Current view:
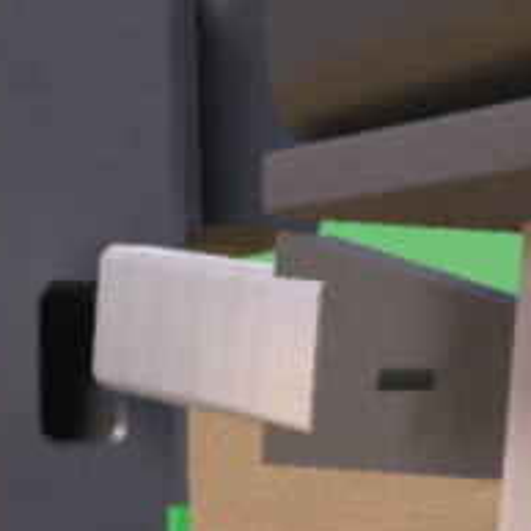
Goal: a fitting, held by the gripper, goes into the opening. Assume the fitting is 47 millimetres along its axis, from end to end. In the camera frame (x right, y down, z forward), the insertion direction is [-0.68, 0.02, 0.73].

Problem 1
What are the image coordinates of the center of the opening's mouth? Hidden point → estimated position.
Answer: (82, 364)
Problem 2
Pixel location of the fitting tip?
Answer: (126, 316)
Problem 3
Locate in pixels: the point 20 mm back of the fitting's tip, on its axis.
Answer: (430, 375)
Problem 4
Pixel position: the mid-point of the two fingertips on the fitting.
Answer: (481, 452)
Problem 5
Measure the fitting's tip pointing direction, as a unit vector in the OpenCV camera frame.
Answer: [-0.70, -0.14, 0.70]
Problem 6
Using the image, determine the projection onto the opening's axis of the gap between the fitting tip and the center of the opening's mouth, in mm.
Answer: 0.6 mm
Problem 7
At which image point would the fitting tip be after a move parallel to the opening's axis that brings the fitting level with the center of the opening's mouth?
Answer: (119, 317)
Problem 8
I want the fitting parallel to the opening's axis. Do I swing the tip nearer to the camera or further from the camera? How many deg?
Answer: further, 1 degree
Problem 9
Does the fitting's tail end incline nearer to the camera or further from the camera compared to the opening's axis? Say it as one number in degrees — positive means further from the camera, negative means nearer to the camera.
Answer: 1
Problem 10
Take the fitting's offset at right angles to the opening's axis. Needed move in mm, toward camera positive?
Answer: 1.9 mm
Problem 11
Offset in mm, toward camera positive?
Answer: -1.9 mm
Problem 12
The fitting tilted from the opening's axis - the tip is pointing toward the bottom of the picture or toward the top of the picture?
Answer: up
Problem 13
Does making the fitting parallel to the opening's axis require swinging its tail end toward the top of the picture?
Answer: yes
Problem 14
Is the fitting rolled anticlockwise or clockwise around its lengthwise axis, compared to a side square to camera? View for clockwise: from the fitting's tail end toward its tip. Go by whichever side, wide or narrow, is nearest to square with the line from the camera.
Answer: anticlockwise
